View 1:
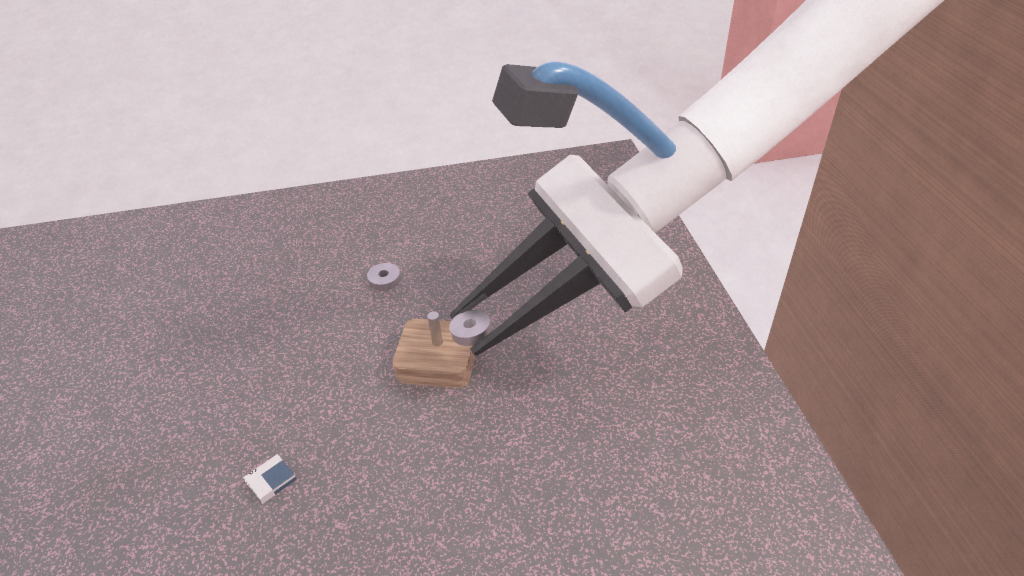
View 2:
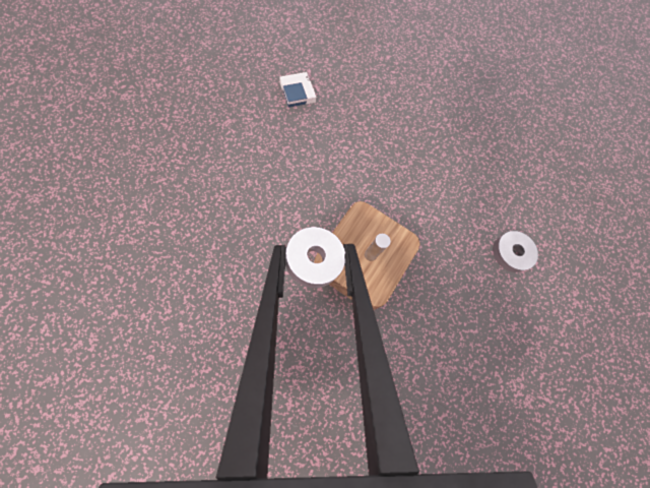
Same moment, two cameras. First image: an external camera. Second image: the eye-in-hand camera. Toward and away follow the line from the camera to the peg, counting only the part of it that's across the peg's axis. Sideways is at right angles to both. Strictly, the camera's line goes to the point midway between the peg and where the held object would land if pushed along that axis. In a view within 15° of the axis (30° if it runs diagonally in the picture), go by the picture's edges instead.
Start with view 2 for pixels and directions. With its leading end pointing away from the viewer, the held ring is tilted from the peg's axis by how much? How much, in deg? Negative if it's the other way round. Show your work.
Leading end at x=313, y=260
10 mm back along its center line: x=317, y=253
If it were straight, that would be at x=314, y=254
The difference has a component of 2.6 px away from the viewer
At about 2.0 px/mm, that's 2.6 / 2.0 = 1.3 mm
Its back end leans asin(1.3 / 10) = 7° that way, so its leading end points toward the viewer
So: -7
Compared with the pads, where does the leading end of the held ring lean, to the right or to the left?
left
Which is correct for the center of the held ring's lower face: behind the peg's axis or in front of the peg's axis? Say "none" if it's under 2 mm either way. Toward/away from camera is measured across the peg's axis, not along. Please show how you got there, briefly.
View 2: leading end at x=313, y=260, peg at x=382, y=240
View 1: leading end at x=471, y=332, peg at x=432, y=315
Let g be the gap along the axis, d the offset away from view 2's camera, and s the offset to the right in view 2
s ≈ -26.6 mm
In view 2 it looks -30.1 mm out along the axis: 0.41 g + 0.9 d + 0.15 s = -30.1
In view 1 it looks -16.4 mm out along the axis: 0.72 g + 0.2 d + 0.67 s = -16.4
Solving: g = 11.5 mm, d = -34.2 mm
So: in front
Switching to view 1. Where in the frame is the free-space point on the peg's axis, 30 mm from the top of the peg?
x=428, y=286
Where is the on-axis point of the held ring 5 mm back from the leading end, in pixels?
x=470, y=326
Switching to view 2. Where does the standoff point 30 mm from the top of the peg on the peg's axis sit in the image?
x=399, y=220
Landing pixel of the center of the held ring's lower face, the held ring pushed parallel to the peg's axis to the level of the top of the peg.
x=311, y=265
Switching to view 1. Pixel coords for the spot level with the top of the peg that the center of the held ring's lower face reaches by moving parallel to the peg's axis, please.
x=473, y=342
